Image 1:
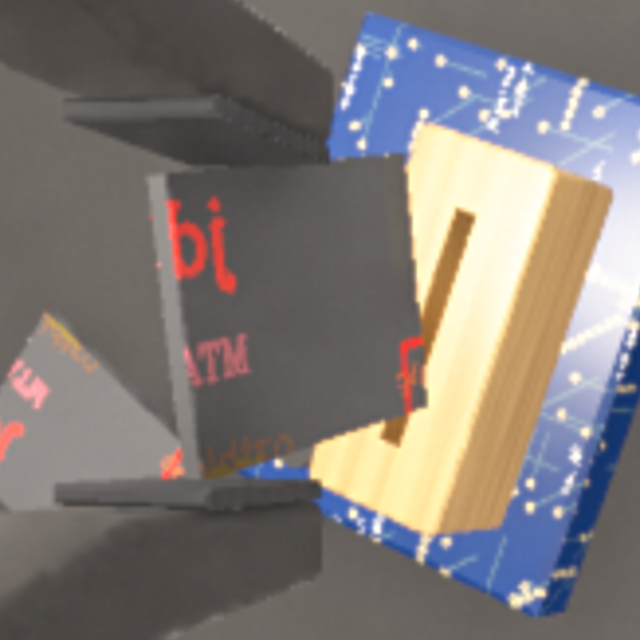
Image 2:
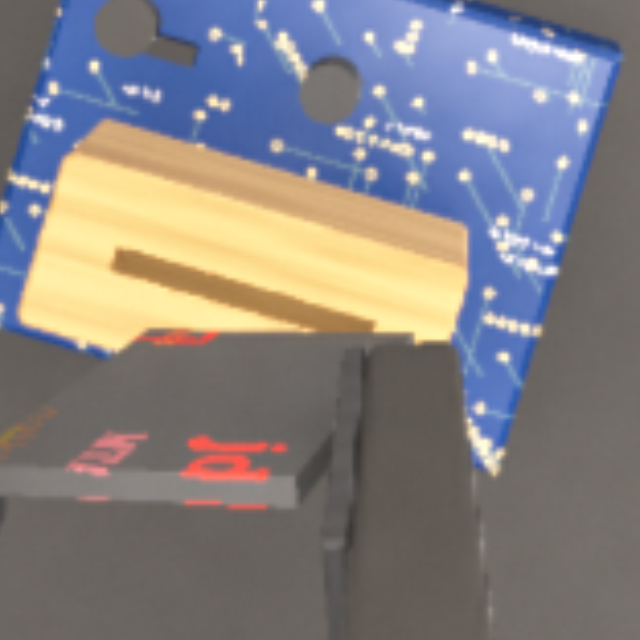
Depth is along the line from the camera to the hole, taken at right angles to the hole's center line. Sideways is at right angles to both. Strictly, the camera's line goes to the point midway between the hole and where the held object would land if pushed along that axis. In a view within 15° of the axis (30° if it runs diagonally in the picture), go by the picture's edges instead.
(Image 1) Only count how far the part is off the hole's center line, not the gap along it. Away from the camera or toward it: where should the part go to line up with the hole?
Away from it

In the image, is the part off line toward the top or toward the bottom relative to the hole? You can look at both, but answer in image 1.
Toward the top

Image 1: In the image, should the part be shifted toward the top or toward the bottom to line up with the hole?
Toward the bottom

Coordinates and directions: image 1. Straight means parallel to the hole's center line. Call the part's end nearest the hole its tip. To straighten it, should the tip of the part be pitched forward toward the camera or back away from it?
The tip should be pitched back away from the camera.

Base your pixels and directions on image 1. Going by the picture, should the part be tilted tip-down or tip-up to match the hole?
tip-down

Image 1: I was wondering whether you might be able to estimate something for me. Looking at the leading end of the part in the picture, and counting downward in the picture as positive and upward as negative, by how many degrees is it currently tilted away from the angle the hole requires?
-12°

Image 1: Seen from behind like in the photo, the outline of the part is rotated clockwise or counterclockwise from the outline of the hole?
counterclockwise

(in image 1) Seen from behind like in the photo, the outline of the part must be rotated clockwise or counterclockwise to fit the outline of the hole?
clockwise

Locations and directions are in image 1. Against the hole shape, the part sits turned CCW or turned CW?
CCW
